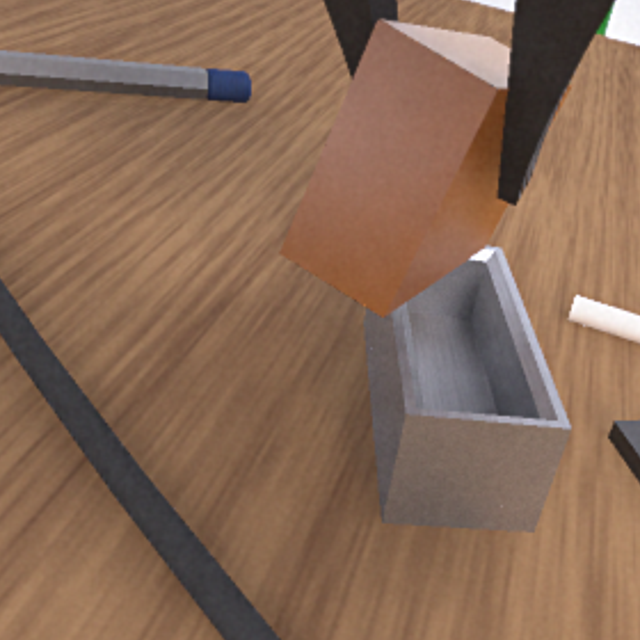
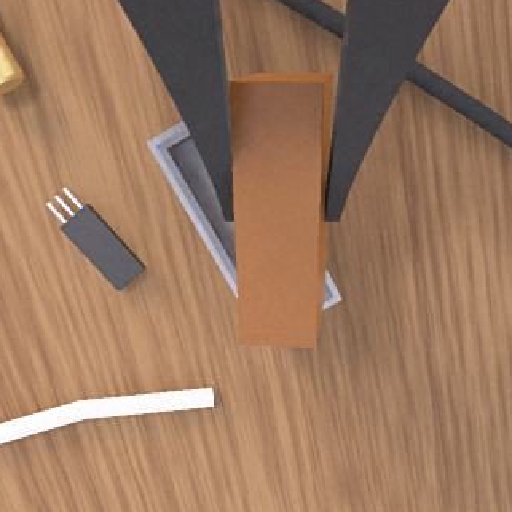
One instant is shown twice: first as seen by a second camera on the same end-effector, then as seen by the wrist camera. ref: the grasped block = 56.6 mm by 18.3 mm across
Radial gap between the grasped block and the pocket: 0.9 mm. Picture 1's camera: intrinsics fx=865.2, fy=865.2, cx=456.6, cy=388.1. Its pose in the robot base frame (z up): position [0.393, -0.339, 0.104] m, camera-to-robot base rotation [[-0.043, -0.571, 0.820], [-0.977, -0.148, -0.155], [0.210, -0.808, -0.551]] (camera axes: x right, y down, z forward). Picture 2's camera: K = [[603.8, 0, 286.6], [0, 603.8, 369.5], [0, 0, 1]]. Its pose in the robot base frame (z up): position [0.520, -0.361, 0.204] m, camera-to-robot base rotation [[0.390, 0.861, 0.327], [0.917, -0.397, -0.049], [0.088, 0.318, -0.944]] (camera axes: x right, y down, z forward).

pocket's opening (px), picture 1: x=462, y=316
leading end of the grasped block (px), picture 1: x=398, y=251
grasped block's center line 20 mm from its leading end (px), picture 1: x=448, y=148
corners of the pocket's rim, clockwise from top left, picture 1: x=398, y=241, x=488, y=253, x=544, y=412, x=427, y=401
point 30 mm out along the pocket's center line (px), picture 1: x=499, y=167
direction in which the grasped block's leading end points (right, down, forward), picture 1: [-0.45, 0.79, 0.43]
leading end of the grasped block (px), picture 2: x=294, y=191
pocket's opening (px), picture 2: x=249, y=225
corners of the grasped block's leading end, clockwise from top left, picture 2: x=258, y=73, x=333, y=73, x=325, y=293, x=262, y=290
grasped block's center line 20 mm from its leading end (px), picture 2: x=285, y=210
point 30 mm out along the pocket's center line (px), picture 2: x=253, y=236
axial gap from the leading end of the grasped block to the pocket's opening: 13.3 mm
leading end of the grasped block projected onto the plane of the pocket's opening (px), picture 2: x=289, y=189
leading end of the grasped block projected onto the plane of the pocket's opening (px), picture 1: x=386, y=315
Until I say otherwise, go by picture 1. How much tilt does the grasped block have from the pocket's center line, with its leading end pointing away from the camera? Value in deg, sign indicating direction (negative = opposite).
-6
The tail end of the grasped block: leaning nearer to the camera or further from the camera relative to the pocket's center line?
further
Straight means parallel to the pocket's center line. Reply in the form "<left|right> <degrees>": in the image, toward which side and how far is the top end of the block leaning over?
right 14
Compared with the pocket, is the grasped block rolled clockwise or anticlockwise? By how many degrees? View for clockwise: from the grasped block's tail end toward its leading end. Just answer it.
29° clockwise
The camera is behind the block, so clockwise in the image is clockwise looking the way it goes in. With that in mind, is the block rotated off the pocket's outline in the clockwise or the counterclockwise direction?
It's rotated off in the clockwise direction.
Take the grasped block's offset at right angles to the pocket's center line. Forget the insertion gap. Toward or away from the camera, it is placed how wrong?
Too much toward the camera
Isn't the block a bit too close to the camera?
Yes
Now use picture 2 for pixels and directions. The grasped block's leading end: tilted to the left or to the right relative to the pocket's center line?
right
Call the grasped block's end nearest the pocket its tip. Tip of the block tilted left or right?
Right
